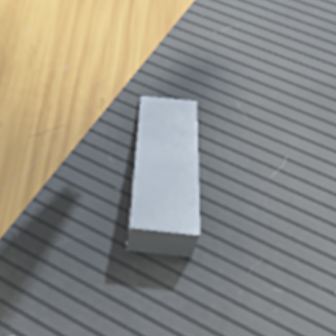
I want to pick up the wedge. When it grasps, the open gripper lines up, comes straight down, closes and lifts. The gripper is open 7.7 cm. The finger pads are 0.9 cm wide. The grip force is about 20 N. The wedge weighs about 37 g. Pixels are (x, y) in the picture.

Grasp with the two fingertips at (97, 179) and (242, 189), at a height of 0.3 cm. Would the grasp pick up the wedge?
Yes.
